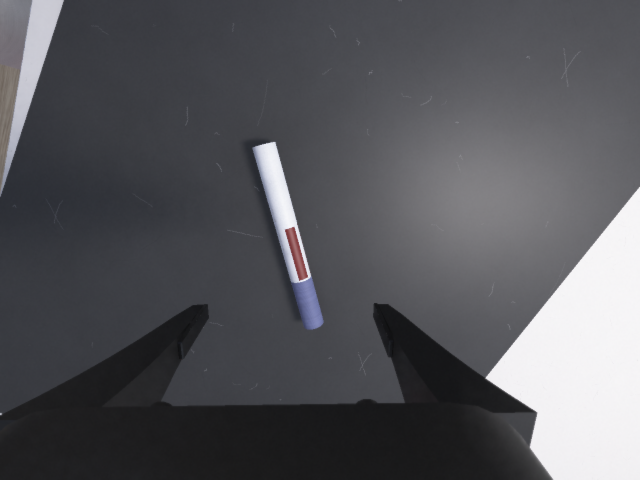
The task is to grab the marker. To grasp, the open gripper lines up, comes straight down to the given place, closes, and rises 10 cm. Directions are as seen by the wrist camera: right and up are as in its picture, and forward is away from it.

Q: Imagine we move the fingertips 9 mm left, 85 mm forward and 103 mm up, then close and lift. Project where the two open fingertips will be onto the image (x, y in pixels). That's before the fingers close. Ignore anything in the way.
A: (238, 123) and (337, 124)

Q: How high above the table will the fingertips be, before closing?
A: 14 mm

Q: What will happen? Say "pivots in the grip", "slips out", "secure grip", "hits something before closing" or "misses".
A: misses

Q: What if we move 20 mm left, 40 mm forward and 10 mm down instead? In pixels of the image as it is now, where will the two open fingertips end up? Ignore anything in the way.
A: (195, 312) and (321, 311)

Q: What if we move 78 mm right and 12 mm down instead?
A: (409, 341) and (570, 339)

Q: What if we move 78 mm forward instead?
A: (251, 283) and (353, 283)

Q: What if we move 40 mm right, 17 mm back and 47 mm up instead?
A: (311, 182) and (499, 183)

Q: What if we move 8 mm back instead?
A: (200, 315) and (377, 314)

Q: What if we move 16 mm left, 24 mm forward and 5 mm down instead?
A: (191, 311) and (330, 310)

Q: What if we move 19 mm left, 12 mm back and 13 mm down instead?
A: (142, 354) and (325, 352)
